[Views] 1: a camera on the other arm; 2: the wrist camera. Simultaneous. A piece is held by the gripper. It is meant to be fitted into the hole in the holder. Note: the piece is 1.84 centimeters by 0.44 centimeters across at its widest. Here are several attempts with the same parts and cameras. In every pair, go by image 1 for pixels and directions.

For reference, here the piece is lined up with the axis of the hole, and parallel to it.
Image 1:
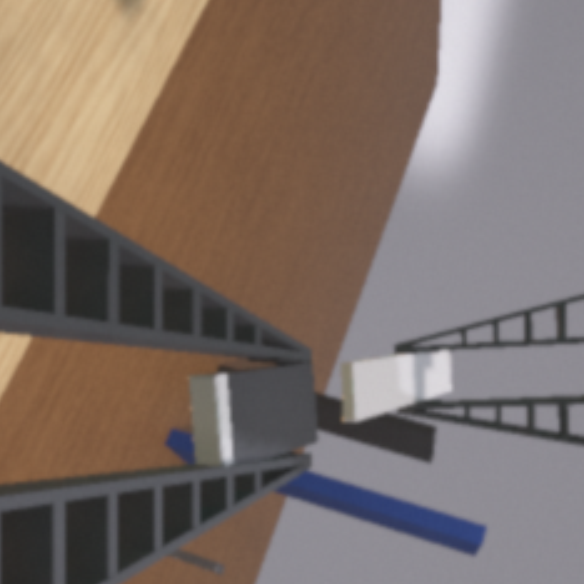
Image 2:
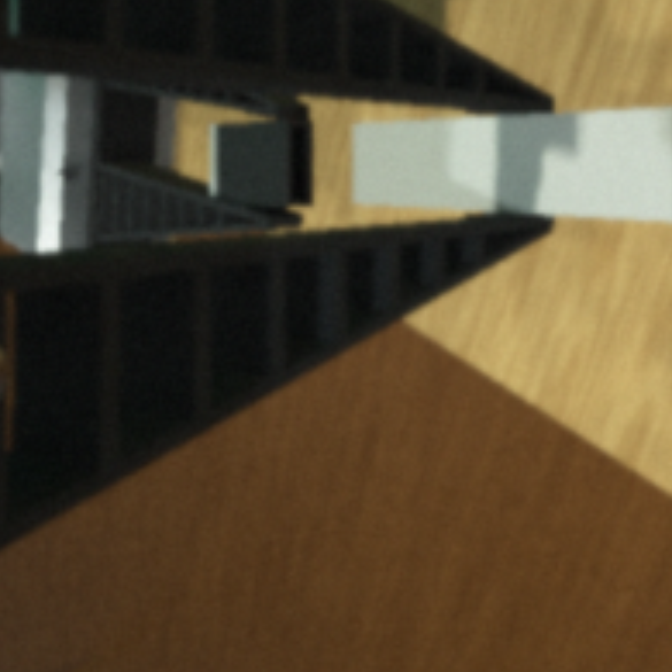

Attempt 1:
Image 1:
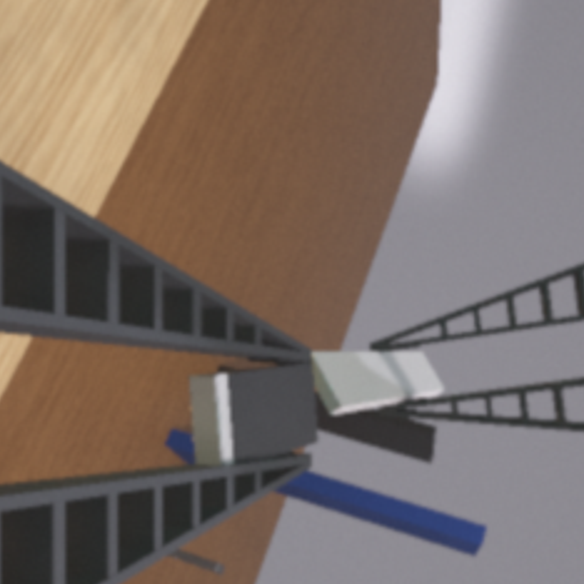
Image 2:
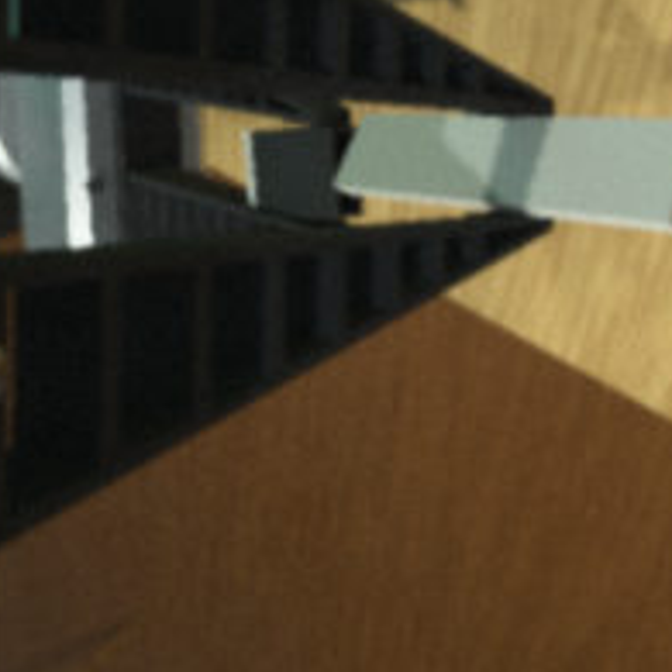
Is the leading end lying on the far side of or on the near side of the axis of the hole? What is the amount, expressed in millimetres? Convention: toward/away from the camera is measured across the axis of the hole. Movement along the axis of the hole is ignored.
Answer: Near side, 2.5 mm
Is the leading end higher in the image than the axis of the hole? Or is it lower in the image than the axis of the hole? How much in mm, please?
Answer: Higher, 4.3 mm
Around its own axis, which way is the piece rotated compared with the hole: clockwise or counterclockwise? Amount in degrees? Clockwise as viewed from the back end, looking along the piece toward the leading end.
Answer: Clockwise, 30°
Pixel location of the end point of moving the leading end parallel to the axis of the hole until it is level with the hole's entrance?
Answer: (308, 385)
